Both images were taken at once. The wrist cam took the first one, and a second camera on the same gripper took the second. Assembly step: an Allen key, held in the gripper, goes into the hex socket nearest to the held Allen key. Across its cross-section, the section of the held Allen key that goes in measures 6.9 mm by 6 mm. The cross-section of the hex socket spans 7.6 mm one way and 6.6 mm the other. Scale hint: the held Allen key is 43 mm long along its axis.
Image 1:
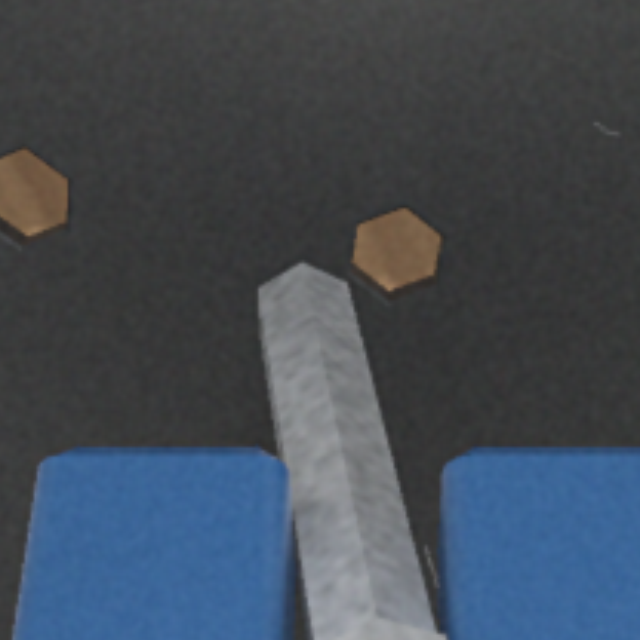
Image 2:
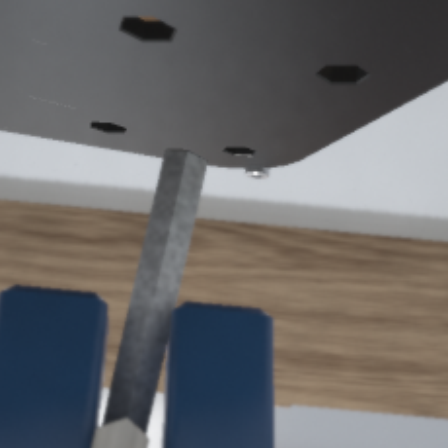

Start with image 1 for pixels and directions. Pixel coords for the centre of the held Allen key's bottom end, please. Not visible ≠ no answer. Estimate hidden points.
[302, 305]
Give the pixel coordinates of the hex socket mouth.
[396, 256]
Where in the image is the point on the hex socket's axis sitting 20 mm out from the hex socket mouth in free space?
[399, 356]
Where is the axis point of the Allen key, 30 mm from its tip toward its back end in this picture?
[359, 587]
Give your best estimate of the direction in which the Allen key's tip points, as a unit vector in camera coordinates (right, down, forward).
[-0.14, -0.63, 0.76]
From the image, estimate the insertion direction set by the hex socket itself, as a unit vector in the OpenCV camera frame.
[0.00, -0.51, 0.86]
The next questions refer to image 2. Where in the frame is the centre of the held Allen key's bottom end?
[186, 158]
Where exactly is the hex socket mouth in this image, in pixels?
[147, 30]
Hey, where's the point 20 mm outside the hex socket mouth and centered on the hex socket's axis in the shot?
[135, 183]
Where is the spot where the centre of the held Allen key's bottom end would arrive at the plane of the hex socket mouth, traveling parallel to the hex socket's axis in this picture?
[195, 43]
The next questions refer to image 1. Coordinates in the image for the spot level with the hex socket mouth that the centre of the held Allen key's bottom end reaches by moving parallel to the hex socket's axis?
[311, 233]
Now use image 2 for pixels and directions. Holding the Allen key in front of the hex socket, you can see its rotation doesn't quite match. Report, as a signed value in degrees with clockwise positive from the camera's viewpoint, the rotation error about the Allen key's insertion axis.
-9 degrees
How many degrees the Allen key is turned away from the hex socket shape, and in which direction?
9° counterclockwise
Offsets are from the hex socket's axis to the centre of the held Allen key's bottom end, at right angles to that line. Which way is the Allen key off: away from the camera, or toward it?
away
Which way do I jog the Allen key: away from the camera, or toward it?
toward
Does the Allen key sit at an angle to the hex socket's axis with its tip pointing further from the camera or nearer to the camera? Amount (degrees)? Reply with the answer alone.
further, 9°
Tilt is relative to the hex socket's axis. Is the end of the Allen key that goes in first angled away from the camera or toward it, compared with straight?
away
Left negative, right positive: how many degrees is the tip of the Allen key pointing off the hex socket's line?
8°
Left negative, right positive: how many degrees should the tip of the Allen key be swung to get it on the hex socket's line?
-8°
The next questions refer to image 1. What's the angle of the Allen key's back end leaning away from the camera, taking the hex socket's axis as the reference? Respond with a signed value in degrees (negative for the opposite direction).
8
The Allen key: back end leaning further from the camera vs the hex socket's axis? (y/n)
yes
